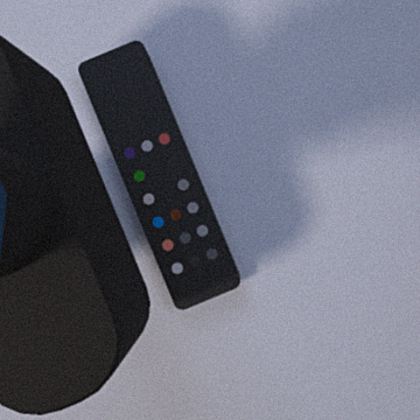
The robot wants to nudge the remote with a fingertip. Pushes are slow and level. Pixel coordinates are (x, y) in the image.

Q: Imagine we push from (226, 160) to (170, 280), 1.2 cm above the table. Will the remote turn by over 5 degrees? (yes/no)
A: yes
